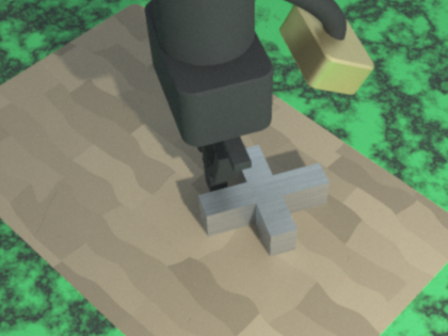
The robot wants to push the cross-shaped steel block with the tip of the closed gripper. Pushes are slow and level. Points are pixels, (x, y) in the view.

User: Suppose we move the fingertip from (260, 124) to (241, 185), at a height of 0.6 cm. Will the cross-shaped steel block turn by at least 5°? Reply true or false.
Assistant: true
